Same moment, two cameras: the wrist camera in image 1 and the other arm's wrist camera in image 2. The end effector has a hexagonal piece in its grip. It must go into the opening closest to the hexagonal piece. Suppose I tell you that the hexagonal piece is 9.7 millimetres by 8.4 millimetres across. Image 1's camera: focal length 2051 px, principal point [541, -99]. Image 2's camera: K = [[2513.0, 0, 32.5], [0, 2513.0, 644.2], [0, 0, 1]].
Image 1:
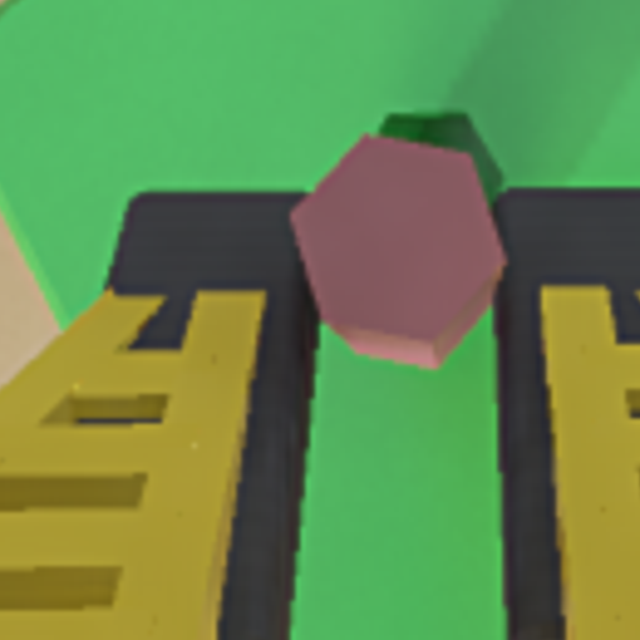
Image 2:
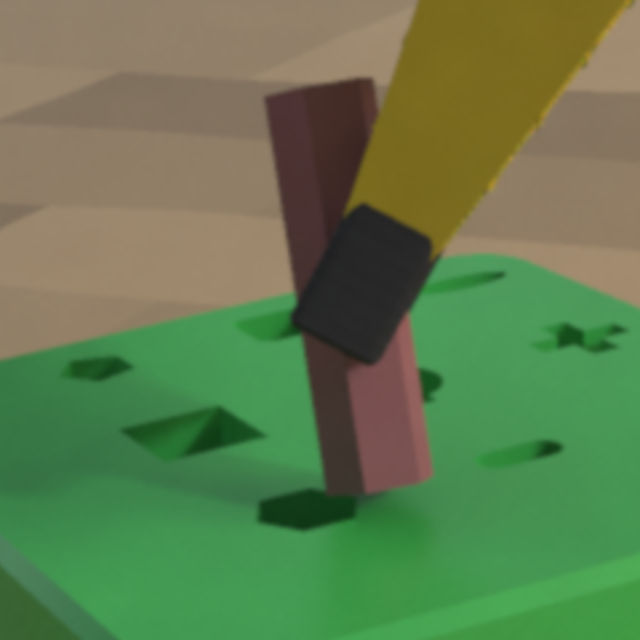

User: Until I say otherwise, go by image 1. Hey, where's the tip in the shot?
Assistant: [411, 291]
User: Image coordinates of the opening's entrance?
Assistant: [427, 182]
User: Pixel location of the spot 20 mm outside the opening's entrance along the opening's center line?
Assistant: [318, 181]
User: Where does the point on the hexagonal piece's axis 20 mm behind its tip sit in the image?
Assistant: [404, 263]
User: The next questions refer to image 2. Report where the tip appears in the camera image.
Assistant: [380, 485]
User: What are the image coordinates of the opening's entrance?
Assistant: [306, 509]
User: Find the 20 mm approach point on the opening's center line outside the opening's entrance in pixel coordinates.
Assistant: [292, 290]
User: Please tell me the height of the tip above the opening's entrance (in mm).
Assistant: 2.1
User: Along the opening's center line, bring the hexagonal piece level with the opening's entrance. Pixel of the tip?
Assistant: [381, 508]
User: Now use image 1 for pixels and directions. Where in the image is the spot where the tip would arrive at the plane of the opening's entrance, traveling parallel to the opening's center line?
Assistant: [421, 289]
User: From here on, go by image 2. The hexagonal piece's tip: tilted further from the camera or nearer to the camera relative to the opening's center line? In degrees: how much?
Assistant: 16° nearer
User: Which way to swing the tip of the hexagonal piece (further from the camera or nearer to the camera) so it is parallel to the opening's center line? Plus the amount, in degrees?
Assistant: 16° further
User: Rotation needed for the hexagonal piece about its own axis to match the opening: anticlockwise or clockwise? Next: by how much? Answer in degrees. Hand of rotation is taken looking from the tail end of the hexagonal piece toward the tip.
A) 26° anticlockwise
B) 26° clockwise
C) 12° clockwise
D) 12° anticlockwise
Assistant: D
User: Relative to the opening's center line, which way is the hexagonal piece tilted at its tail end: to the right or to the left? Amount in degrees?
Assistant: 5° left
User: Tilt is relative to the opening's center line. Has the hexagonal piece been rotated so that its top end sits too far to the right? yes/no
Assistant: no
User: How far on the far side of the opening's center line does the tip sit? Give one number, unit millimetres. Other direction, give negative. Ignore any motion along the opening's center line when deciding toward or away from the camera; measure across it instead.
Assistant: -0.8
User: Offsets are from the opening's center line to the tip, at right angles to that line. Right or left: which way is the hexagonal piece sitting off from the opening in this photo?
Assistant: right
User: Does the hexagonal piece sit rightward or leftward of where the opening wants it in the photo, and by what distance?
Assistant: Rightward, 6.5 mm
